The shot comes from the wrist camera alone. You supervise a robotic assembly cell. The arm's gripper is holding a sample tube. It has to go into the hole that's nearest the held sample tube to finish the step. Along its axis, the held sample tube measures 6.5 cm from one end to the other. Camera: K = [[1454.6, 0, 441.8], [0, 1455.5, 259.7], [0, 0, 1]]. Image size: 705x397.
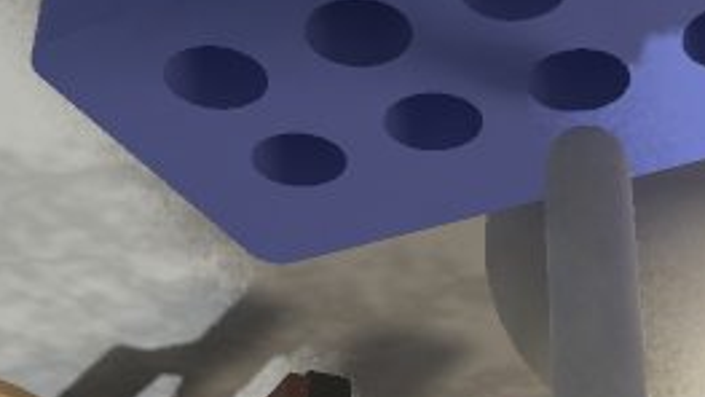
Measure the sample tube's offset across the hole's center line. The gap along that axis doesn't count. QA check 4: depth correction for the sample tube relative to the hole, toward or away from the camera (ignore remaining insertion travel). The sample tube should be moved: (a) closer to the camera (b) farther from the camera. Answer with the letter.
a
